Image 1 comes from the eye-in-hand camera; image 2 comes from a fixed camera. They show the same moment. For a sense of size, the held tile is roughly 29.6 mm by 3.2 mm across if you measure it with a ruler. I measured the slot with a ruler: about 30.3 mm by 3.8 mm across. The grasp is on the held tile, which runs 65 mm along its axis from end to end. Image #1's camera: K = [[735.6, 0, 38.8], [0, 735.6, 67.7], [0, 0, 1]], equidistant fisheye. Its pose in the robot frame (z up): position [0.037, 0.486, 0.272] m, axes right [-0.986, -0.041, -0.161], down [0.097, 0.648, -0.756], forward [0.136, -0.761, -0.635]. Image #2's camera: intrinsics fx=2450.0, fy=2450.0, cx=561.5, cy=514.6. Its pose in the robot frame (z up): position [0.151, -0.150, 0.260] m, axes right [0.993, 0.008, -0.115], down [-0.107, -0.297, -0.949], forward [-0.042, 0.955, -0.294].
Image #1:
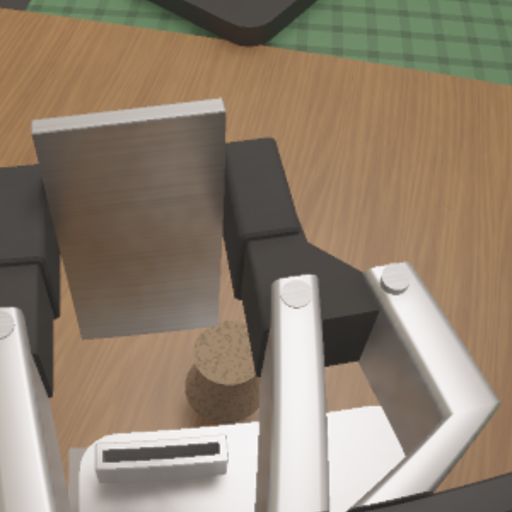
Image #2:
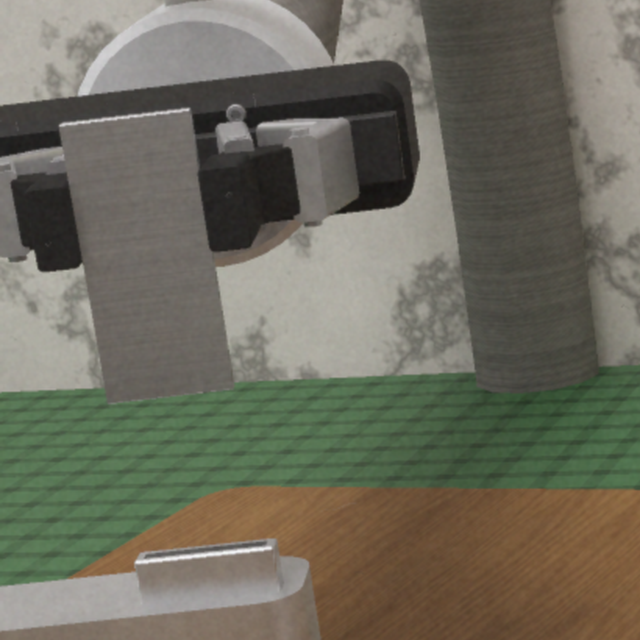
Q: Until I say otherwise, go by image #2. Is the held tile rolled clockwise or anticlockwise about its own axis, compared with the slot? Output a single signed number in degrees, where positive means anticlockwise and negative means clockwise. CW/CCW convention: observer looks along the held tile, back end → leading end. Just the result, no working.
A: +2

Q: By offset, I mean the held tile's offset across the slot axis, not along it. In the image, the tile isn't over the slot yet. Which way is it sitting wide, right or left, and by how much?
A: Left, 2 mm

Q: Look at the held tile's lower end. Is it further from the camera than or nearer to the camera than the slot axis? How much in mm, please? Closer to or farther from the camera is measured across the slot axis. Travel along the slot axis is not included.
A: Nearer, 14 mm
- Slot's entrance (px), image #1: (161, 452)
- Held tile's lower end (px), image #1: (149, 328)
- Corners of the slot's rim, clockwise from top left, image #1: (102, 449), (219, 441), (220, 454), (102, 462)
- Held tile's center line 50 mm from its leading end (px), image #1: (135, 181)
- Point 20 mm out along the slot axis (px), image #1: (159, 425)
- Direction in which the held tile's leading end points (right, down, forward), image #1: [0.16, 0.76, 0.63]
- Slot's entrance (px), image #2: (205, 549)
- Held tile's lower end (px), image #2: (171, 395)
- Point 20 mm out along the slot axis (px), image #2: (192, 471)
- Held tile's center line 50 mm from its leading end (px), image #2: (135, 183)
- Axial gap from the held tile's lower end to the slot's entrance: 43 mm
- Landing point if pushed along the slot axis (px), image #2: (200, 567)
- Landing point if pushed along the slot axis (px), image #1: (155, 404)

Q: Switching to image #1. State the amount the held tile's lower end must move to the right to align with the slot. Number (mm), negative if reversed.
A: 0
